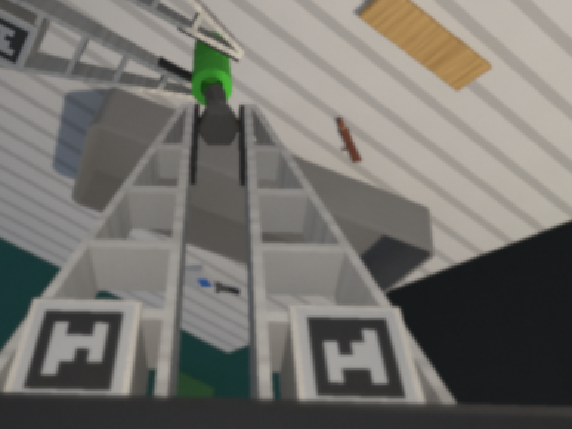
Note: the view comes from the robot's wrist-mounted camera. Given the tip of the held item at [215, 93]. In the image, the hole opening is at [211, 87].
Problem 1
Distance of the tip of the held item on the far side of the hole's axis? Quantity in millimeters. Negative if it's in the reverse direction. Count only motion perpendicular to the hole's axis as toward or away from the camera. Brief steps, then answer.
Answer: Tip at [215, 93], hole at [211, 87]
Gap along the axis ≈ 14.2 mm
Pushed straight in, it lands at [214, 75]
Its miss has a component of 12.1 px toward the camera
Scale that way ≈ 3.04 px/mm
Offset = 12.1 / 3.04 = 4.0 mm
Final answer: -4.0
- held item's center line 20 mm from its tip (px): [218, 123]
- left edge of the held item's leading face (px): [204, 94]
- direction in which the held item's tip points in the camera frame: [-0.03, -0.43, 0.90]
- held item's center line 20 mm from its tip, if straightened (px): [216, 124]
